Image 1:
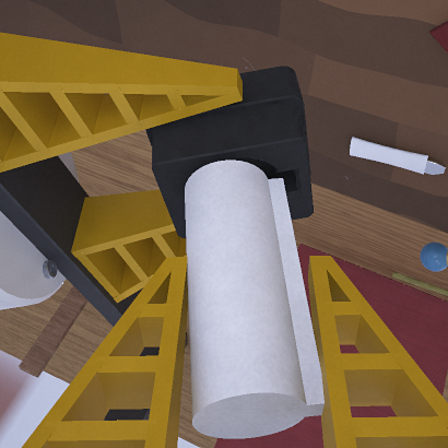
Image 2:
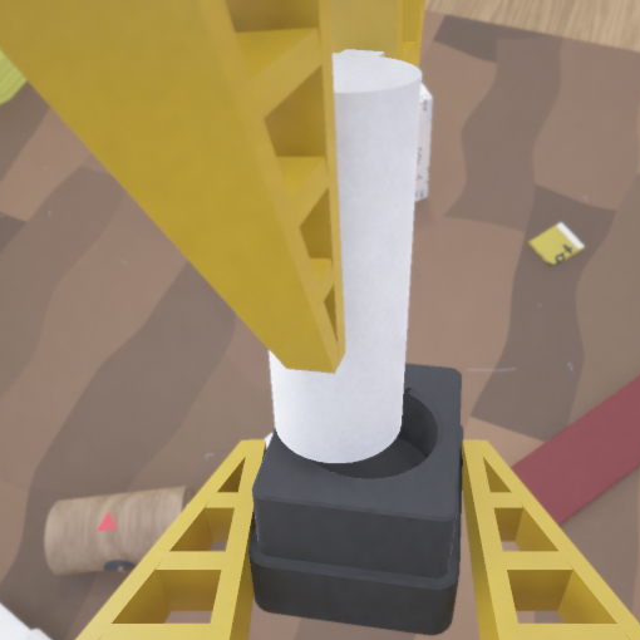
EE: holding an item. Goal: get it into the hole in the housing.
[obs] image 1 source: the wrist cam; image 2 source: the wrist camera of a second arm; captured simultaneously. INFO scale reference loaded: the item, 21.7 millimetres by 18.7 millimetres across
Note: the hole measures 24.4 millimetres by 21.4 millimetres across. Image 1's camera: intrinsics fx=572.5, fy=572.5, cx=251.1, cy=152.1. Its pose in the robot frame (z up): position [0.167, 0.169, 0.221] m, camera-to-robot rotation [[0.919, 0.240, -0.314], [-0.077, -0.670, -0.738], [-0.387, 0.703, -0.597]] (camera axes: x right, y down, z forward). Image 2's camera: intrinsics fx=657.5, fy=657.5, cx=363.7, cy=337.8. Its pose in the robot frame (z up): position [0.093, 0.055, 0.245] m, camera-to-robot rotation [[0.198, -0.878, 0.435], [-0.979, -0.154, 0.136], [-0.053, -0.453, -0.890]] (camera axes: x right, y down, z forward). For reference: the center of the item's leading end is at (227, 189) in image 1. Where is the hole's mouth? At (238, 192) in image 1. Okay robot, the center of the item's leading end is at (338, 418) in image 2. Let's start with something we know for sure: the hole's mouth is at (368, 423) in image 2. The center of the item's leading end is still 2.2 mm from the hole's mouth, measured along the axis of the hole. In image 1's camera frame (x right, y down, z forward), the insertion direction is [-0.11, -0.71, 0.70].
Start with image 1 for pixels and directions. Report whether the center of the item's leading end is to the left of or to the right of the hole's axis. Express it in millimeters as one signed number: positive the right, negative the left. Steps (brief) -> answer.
Tip at (227, 189), hole at (238, 192)
Gap along the axis ≈ 2.2 mm
Pushed straight in, it lands at (226, 182)
Its miss has a component of 10.4 px to the left
Scale that way ≈ 4.42 px/mm
Offset = 10.4 / 4.42 = 2.4 mm
Final answer: -2.4

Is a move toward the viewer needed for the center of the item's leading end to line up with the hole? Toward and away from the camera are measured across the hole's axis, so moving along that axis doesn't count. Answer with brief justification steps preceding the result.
Image 1: tip at (227, 189), hole at (238, 192)
Image 2: tip at (338, 418), hole at (368, 423)
Let g be the gap along the axis, d the offset away from image 1's camera, and s the offset to the right in image 1
s ≈ -2.4 mm
In image 1 it looks -1.0 mm out along the axis: 0.76 g + 0.65 d + 0.01 s = -1.0
In image 2 it looks -4.5 mm across the axis (right is positive): 0.98 d + 0.21 s = -4.5
Solving: g = 2.2 mm, d = -4.1 mm
Final answer: no

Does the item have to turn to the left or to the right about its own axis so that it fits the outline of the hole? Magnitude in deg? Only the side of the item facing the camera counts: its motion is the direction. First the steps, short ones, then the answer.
Across its tip, its midline runs from (177, 193) to (275, 185)
Matched to the hole, that would run from (178, 198) to (275, 181)
So it's rolled about 8° to the right
Final answer: left, 8 deg
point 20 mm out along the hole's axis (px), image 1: (247, 266)
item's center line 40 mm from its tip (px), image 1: (244, 364)
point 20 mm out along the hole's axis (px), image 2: (371, 311)
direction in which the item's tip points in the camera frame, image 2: [-0.01, 0.83, 0.56]
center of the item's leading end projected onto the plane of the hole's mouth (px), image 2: (338, 429)
